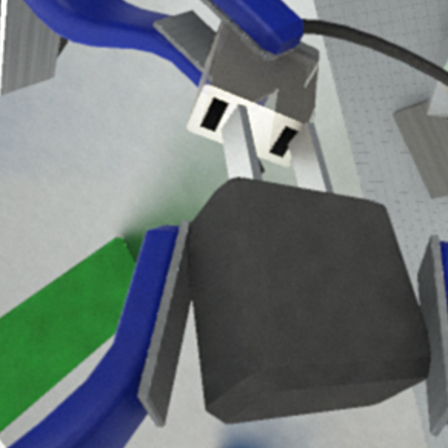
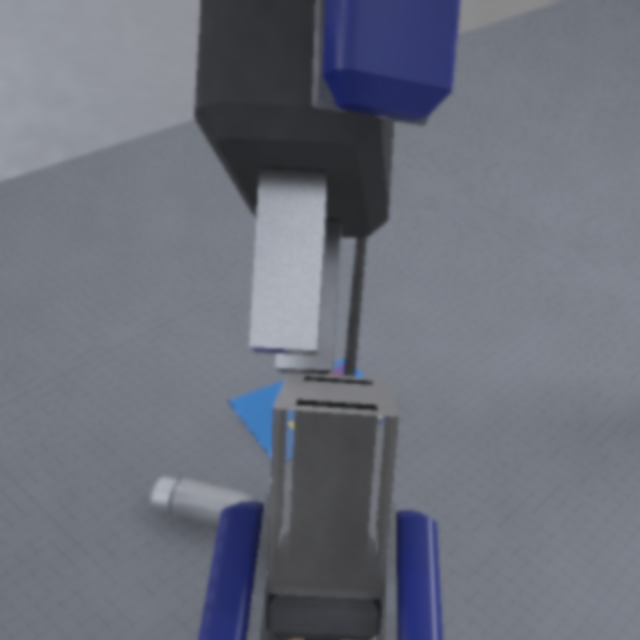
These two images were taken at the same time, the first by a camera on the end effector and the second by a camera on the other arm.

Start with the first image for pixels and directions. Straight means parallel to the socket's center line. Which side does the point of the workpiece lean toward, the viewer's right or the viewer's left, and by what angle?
The viewer's left, 17°

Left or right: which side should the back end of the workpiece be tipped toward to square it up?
Left

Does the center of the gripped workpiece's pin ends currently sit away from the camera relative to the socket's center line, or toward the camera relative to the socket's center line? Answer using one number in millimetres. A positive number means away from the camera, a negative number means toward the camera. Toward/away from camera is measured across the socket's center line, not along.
-4.0

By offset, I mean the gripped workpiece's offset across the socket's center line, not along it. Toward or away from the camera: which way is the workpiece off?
Toward the camera

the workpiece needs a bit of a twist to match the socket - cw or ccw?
ccw

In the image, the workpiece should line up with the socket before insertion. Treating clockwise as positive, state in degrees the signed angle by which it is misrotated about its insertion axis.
+6°

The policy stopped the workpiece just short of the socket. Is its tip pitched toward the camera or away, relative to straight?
Its tip is pitched toward the camera.

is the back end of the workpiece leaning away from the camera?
yes

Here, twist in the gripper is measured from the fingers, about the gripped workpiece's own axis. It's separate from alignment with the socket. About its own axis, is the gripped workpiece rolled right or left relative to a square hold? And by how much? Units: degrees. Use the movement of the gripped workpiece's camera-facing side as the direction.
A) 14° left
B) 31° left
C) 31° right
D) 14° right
C

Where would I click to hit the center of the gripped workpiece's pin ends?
(268, 124)

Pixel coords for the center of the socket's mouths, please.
(250, 129)

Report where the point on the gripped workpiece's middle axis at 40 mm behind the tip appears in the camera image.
(322, 358)

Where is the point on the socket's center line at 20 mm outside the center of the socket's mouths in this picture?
(232, 220)

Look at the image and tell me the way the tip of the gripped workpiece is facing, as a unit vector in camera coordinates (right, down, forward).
[-0.25, -0.84, 0.48]

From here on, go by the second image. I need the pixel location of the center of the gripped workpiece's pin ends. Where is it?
(295, 364)

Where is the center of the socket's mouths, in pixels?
(337, 391)

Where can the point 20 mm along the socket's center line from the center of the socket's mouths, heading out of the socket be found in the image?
(350, 179)

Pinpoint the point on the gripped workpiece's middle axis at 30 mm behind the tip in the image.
(312, 71)

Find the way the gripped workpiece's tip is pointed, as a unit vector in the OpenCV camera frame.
[-0.06, 1.00, 0.01]

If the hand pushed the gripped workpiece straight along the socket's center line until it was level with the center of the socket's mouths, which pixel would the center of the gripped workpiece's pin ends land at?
(294, 385)

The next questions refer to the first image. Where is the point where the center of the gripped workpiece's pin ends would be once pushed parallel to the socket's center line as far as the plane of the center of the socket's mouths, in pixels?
(269, 115)

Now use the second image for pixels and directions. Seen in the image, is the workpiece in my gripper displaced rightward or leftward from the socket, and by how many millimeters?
Leftward, 4.5 mm

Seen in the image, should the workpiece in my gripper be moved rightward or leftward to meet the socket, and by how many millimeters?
Rightward, 4.5 mm
